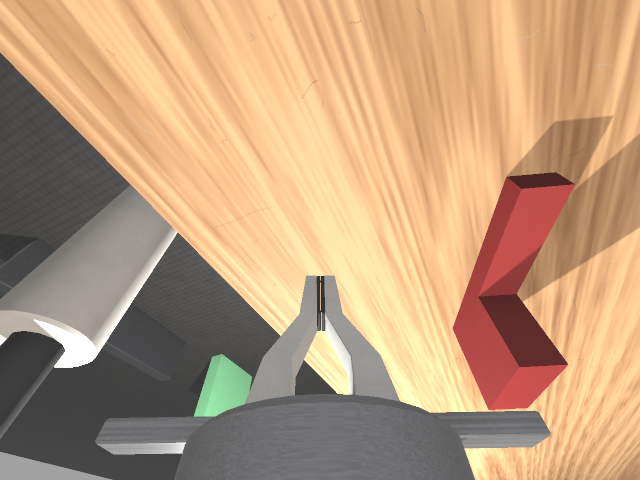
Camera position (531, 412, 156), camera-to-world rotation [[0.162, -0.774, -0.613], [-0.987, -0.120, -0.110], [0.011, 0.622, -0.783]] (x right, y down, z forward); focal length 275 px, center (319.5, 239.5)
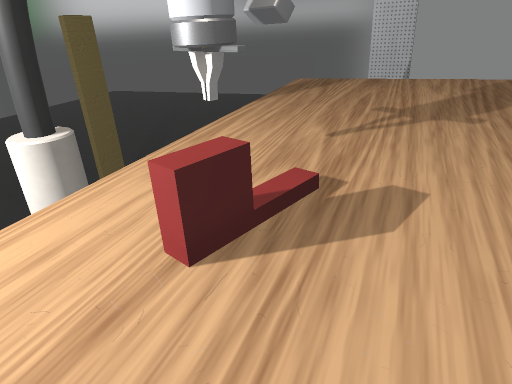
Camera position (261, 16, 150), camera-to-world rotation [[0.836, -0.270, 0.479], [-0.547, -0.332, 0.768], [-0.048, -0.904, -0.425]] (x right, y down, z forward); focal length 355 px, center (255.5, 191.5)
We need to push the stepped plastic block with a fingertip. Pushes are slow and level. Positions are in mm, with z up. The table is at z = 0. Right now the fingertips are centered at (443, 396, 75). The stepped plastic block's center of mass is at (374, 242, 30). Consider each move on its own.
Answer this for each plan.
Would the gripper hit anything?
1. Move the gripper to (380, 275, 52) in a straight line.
No.
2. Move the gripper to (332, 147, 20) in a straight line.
Yes.
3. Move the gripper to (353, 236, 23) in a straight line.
Yes.
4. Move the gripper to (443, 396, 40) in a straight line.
No.
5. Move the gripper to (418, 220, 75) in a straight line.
No.
